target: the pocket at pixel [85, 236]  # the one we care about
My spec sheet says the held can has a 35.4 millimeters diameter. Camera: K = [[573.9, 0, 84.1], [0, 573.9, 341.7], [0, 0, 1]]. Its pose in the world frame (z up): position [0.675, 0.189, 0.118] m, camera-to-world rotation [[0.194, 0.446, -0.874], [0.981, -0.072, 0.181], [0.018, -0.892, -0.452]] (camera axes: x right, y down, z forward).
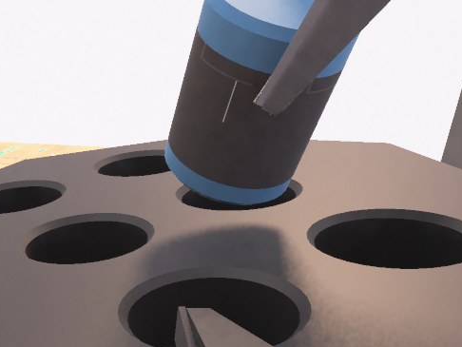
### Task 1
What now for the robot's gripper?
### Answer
Tilt the held can's tail end 15 degrees to the left and 19 degrees further from the camera, pivoting on its leading end. Shift the held can 41 mm to the left and 6 mm nearer to the camera. Then guide it straight in.
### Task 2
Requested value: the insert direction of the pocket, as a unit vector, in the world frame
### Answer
[-0.04, 0.14, -0.99]
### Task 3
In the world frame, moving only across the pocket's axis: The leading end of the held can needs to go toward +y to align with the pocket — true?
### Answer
no
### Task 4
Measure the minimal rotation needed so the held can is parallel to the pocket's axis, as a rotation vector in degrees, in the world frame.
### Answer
[9, -22, -4]
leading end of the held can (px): (224, 170)
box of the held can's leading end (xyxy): [170, 139, 279, 205]
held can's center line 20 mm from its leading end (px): (249, 102)
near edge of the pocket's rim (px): (79, 260)
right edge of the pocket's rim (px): (147, 231)
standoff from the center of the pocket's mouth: 14 mm
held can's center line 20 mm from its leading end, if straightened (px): (225, 93)
